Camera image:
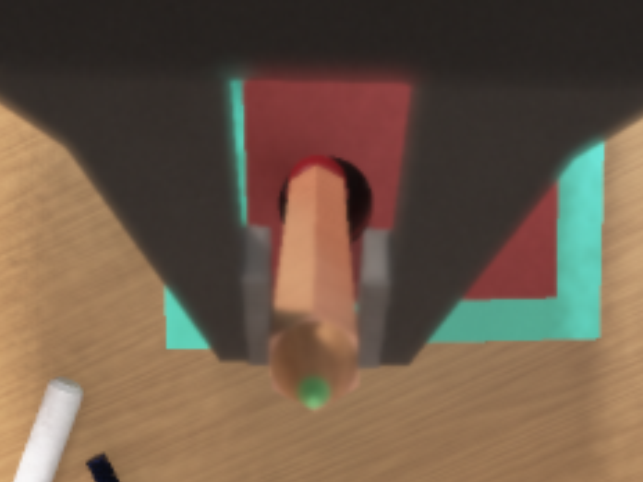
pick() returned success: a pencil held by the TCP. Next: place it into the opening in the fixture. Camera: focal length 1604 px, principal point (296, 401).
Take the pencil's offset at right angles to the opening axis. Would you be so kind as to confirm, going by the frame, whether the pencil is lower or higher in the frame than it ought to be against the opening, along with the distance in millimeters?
Higher, 4 mm

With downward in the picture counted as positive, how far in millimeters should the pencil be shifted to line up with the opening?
+4 mm

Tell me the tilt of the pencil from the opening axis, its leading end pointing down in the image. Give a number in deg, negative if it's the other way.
-2

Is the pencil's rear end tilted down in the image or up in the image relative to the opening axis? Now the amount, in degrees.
down, 2°

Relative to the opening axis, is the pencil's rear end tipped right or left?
left

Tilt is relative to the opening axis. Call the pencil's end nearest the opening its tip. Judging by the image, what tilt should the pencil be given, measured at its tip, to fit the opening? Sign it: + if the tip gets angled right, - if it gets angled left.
-2°
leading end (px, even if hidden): (317, 183)
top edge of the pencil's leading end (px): (317, 160)
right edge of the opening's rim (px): (373, 203)
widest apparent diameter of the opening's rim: 95 px
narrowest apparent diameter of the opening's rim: 94 px
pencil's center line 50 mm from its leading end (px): (316, 241)
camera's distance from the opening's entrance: 25.3 cm
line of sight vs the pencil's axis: 8°
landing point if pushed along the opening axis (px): (317, 181)
